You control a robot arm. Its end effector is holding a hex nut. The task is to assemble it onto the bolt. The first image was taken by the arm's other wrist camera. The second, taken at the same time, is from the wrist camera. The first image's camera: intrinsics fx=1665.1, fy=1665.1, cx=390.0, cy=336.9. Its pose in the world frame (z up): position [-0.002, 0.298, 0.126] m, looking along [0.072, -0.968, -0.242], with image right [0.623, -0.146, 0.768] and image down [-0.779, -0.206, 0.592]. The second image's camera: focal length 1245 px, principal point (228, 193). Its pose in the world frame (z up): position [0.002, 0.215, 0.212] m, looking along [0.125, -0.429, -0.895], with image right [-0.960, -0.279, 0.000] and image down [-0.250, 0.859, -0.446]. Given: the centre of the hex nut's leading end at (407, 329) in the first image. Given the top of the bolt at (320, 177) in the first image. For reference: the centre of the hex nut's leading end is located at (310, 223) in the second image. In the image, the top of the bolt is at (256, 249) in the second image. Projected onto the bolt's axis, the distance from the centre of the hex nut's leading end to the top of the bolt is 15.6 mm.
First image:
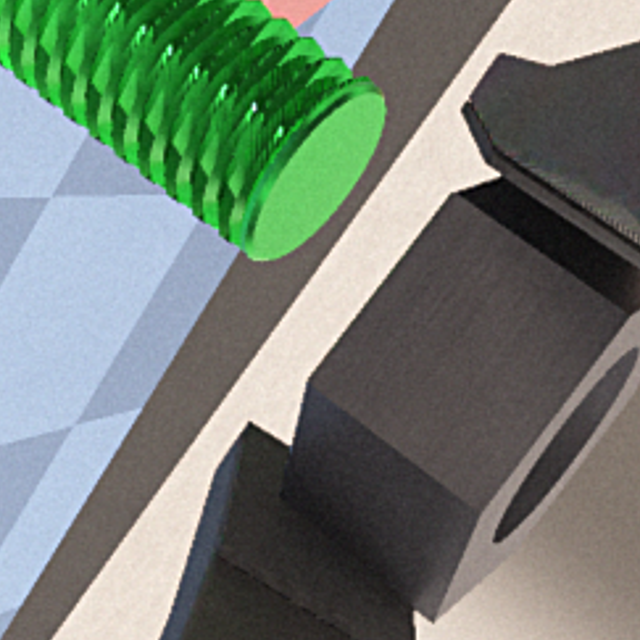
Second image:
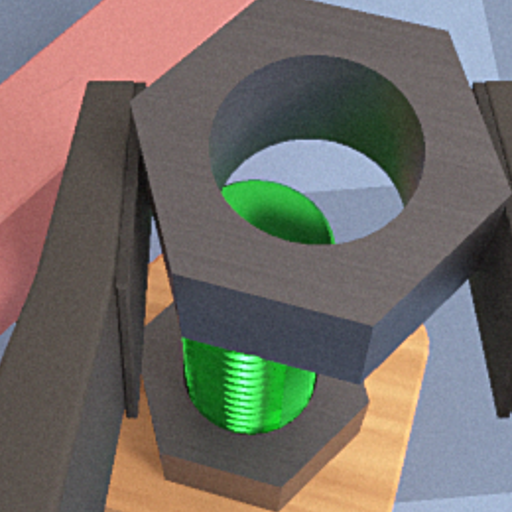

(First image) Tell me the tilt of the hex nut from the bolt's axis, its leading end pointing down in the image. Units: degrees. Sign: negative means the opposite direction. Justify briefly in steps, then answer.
Leading end at (407, 329)
10 mm back along its center line: (500, 397)
If it were straight, that would be at (498, 399)
The difference has a component of 2.5 px up in the image
At about 11.83 px/mm, that's 2.5 / 11.83 = 0.2 mm
Its rear end leans asin(0.2 / 10) = 1° that way, so its leading end points down in the image
Answer: 1

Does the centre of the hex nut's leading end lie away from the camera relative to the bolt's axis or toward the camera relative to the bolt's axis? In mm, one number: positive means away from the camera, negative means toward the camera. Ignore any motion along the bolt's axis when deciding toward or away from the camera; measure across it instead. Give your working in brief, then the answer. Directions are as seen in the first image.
The first image: leading end at (407, 329), bolt at (320, 177)
The second image: leading end at (310, 223), bolt at (256, 249)
Let g be the gap along the axis, d the offset away from the first image's camera, and s the offset downward in the first image
s ≈ 6.0 mm
In the first image it looks 13.7 mm out along the axis: 0.94 g + 0.33 d - 0.01 s = 13.7
In the second image it looks 3.0 mm out along the axis: 0.41 g + 0.91 d - 0.11 s = 3.0
Solving: g = 15.7 mm, d = -3.1 mm
Answer: -3.1

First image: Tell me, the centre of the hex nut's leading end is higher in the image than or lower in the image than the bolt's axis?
Lower

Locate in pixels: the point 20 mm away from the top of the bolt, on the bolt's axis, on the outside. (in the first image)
(495, 308)

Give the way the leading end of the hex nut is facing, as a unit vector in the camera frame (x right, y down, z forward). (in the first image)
[-0.78, -0.58, 0.25]

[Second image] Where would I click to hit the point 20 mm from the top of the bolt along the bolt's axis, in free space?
(259, 171)

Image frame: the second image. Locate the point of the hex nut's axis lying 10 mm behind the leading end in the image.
(313, 180)

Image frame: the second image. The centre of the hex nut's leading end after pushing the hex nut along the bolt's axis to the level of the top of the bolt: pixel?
(302, 279)

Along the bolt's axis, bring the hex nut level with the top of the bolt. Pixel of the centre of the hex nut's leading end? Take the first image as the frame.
(271, 225)

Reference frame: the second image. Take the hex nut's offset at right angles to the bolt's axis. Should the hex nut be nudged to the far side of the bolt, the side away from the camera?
Yes

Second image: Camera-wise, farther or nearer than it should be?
Nearer
